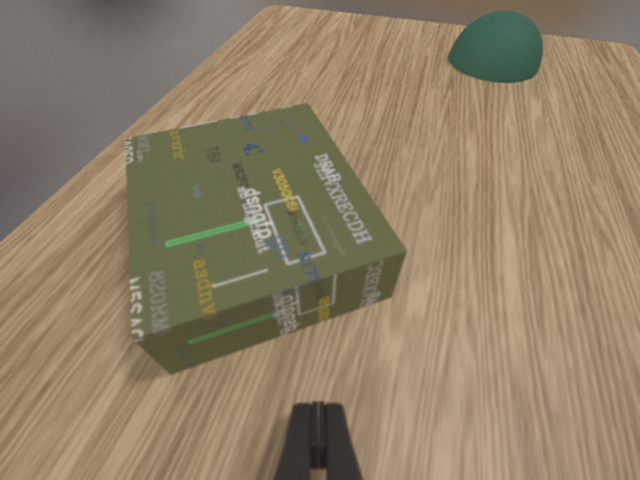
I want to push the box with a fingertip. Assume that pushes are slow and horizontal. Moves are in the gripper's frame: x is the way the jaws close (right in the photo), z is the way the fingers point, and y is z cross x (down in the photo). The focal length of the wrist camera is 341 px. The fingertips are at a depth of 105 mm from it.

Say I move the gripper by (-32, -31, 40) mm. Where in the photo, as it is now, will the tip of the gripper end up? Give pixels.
(238, 274)

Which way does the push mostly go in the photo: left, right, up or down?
up

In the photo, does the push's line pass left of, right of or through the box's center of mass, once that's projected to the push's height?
Left of it

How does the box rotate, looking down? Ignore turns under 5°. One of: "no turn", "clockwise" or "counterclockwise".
clockwise
